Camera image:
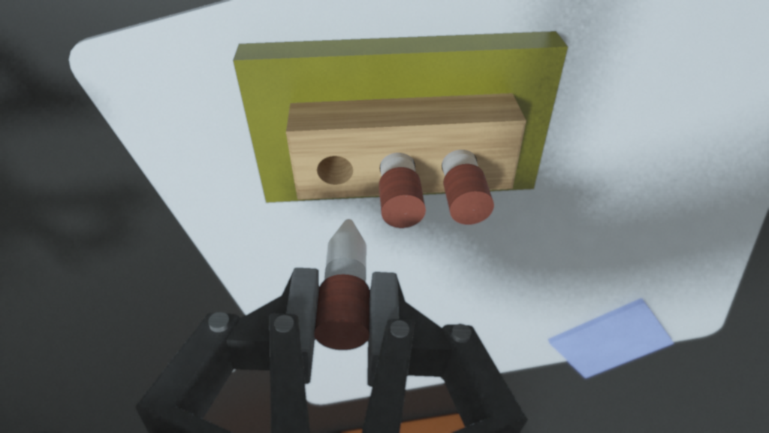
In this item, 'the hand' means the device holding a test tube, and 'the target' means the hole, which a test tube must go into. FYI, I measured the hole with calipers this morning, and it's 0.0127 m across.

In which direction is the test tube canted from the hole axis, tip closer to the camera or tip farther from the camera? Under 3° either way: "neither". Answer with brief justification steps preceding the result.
If it were straight, the test tube would be seen about 43° from end-on
It's seen about 44° from end-on
Its rear end leans 44 - 43 = 1° farther from the camera, so its tip points closer to the camera
Answer: neither

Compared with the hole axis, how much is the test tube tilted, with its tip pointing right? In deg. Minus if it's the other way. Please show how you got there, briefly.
Tip at (348, 222)
30 mm back along its center line: (344, 298)
If it were straight, that would be at (349, 297)
The difference has a component of 5.8 px left
At about 3.69 px/mm, that's 5.8 / 3.69 = 1.6 mm
Its rear end leans asin(1.6 / 30) = 3° that way, so its tip points right
Answer: 3

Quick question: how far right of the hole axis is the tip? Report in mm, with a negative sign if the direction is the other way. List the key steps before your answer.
Tip at (348, 222), hole at (335, 170)
Gap along the axis ≈ 24.8 mm
Pushed straight in, it lands at (348, 174)
Its miss has a component of 13.0 px right
Scale that way ≈ 2.87 px/mm
Offset = 13.0 / 2.87 = 4.5 mm
Answer: 4.5

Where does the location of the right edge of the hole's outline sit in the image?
(353, 170)

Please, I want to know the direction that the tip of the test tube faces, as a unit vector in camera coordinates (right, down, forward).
[-0.01, -0.69, 0.73]

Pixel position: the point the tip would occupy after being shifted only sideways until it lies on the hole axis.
(334, 218)

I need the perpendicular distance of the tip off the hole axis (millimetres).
4.7 mm

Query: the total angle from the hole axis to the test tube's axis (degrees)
3°
